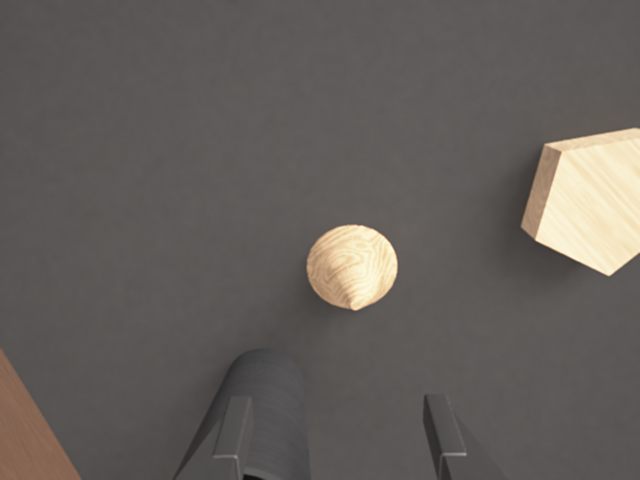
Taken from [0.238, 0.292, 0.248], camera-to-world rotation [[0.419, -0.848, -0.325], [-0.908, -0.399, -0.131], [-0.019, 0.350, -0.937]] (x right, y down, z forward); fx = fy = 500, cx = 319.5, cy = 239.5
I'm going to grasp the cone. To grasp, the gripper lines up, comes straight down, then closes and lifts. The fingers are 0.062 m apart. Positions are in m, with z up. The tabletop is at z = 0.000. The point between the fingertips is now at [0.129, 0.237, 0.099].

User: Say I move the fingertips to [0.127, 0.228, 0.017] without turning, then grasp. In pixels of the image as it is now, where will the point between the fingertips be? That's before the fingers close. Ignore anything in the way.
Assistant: [349, 313]

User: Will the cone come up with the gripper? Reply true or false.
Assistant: false

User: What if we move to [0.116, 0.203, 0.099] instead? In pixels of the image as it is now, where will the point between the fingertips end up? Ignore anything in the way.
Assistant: [404, 466]

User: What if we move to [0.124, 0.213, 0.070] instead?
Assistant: [382, 394]
